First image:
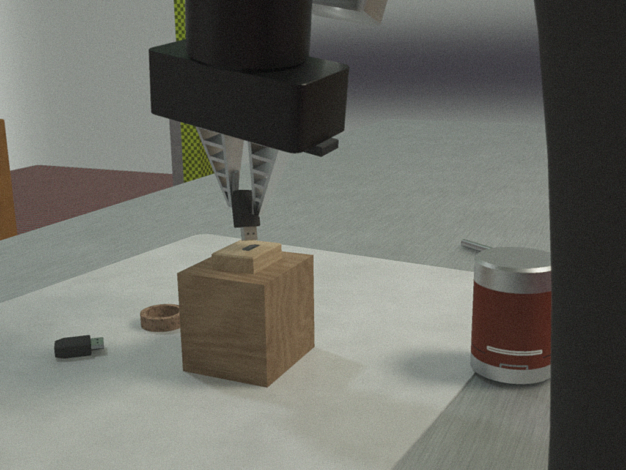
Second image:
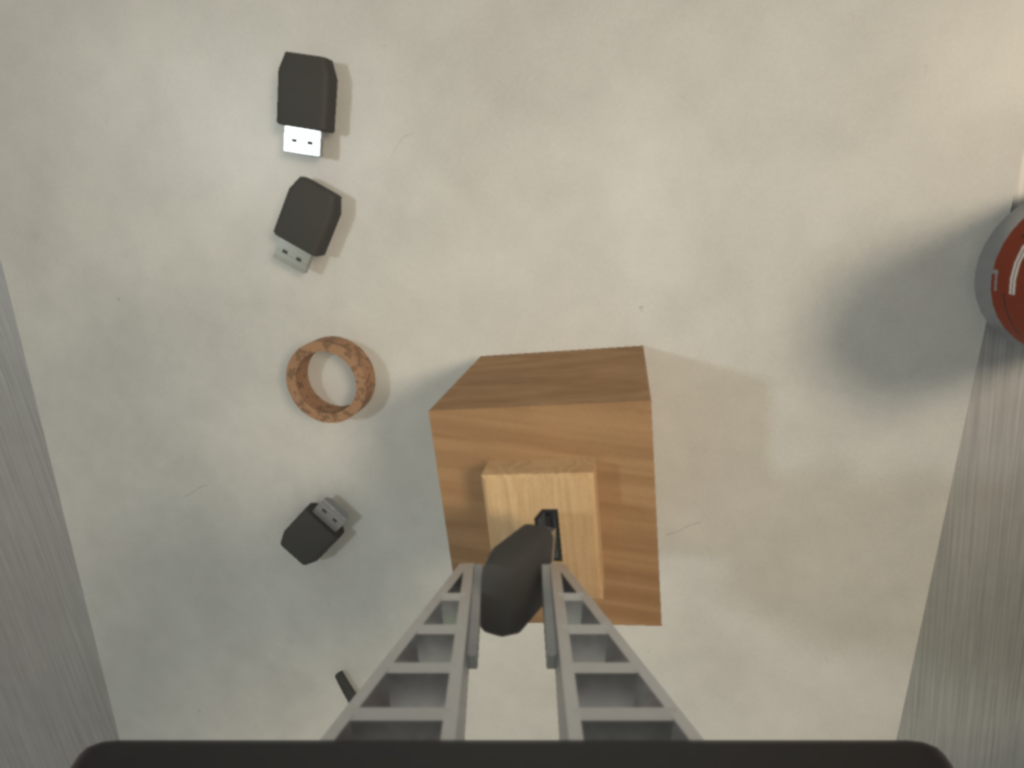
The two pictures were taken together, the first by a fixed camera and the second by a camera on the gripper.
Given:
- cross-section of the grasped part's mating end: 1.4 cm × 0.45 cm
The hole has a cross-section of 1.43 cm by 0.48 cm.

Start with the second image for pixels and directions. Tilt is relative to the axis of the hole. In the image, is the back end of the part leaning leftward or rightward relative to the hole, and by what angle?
Leftward, 14.9°

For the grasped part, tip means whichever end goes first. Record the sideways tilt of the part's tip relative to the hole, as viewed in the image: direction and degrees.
Right, 14.9°

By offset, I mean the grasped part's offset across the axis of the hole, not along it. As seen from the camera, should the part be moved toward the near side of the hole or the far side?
near

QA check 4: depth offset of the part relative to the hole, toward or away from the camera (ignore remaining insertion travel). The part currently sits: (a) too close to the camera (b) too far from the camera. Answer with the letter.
b

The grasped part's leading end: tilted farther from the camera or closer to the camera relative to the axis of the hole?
farther

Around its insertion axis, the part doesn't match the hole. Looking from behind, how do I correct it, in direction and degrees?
Counter-clockwise by 6.9°

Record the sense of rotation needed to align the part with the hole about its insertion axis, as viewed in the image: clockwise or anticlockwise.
anticlockwise

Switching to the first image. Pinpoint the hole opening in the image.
(250,247)

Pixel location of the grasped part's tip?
(248,240)

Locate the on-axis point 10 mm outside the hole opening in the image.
(249,232)

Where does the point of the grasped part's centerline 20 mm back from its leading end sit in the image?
(245,210)

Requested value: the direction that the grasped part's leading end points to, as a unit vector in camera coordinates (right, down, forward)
[0.10, 0.99, -0.04]

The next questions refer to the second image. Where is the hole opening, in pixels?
(548,535)

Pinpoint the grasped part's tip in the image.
(546,551)

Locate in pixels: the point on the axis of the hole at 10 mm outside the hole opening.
(543,555)

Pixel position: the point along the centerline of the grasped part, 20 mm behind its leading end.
(518,578)

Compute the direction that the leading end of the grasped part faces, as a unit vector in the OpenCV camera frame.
[0.39, -0.07, 0.92]

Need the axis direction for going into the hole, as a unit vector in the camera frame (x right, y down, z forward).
[0.17, -0.28, 0.94]

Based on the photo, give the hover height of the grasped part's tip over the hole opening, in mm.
5

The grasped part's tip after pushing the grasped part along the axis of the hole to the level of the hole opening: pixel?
(548,541)

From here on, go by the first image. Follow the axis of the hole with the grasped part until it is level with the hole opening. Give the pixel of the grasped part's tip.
(249,248)

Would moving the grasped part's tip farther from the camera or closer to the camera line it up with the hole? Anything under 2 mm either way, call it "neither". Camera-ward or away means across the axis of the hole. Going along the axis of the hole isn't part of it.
neither

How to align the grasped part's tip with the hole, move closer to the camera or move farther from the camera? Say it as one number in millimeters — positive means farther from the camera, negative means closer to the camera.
2

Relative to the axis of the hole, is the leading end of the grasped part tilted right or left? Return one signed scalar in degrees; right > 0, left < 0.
3.8

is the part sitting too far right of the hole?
no

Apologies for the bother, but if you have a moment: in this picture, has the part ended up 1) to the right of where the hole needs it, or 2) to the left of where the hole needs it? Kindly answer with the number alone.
2

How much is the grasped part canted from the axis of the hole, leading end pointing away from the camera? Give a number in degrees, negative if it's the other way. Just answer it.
-17.0

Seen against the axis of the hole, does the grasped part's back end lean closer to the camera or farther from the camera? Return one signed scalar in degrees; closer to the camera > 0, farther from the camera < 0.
-17.0
